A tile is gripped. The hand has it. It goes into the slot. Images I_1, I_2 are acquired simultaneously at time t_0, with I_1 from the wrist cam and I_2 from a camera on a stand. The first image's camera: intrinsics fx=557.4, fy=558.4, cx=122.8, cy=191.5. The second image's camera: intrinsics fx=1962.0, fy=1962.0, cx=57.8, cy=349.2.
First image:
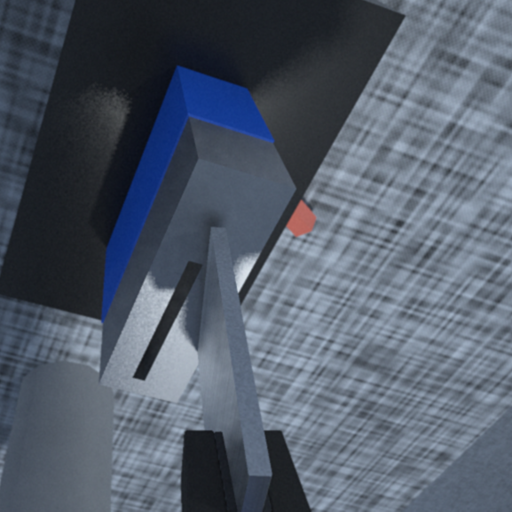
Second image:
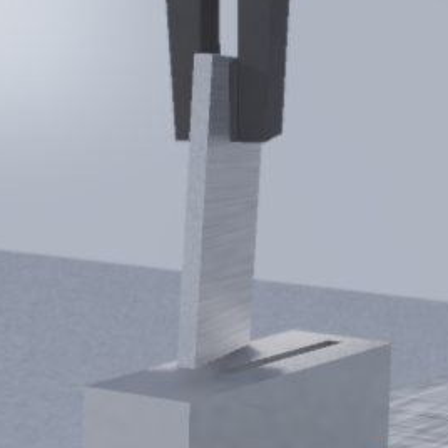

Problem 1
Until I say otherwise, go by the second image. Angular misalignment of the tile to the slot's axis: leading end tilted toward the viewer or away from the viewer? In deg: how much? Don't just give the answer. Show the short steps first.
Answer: If it were straight, the tile would be seen about 79° from end-on
It's seen about 82° from end-on
Its rear end leans 82 - 79 = 3° away from the viewer, so its leading end points toward the viewer
Answer: 3° toward
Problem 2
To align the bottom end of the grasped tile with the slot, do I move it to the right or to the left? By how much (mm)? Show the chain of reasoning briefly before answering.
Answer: Leading end at [215, 355], slot at [281, 356]
Gap along the axis ≈ 1.8 mm
Pushed straight in, it lands at [214, 363]
Its miss has a component of 66.9 px to the left
Scale that way ≈ 4.32 px/mm
Offset = 66.9 / 4.32 = 15.5 mm
Answer: 15.5 mm right
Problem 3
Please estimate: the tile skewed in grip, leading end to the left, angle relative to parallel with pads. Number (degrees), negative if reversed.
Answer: +2
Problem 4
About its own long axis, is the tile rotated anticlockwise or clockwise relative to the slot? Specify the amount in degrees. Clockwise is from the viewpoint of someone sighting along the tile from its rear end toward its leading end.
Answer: 18° anticlockwise
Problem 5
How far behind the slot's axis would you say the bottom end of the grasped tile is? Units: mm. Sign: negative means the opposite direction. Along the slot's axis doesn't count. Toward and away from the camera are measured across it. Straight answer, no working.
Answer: -10.2
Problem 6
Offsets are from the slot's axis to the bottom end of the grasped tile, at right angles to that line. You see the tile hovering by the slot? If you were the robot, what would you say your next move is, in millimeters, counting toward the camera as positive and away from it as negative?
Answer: -10.2 mm
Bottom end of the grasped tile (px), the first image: [210, 295]
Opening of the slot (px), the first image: [165, 325]
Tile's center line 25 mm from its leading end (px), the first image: [219, 364]
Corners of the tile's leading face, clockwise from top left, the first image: [210, 226], [225, 227], [209, 353], [197, 352]
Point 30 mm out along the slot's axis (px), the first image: [170, 406]
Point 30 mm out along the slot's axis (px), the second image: [285, 229]
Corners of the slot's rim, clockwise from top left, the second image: [215, 371], [327, 340], [343, 342], [231, 374]
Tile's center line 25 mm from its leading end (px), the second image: [221, 247]
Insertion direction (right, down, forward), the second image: [0.00, 0.98, 0.19]
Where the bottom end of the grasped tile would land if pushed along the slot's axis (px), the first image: [209, 291]
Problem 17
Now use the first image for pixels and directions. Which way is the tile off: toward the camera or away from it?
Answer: Toward the camera, 11.5 mm.
